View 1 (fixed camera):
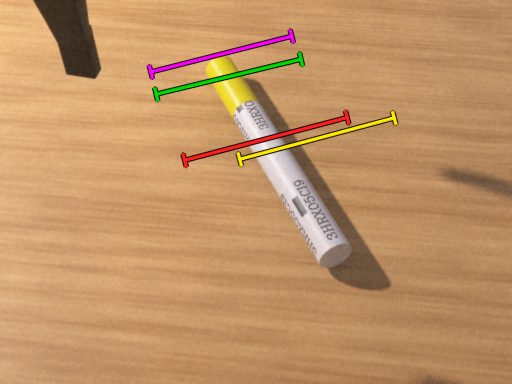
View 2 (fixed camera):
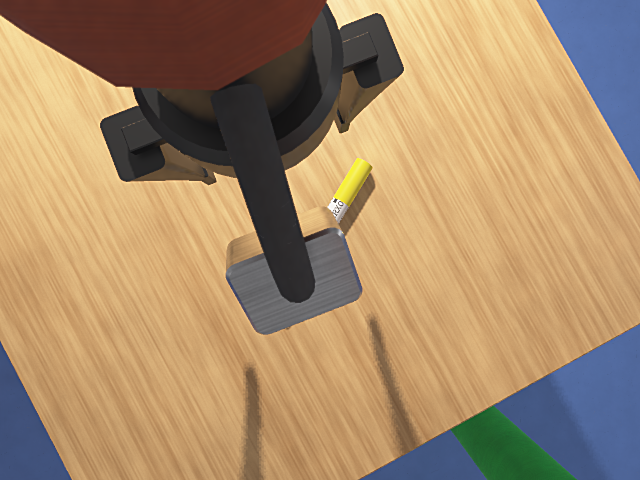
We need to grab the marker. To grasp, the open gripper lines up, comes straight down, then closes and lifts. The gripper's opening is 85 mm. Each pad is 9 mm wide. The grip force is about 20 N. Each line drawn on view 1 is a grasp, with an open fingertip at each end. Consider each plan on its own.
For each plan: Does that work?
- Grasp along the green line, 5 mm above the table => Yes
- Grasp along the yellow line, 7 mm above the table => Yes
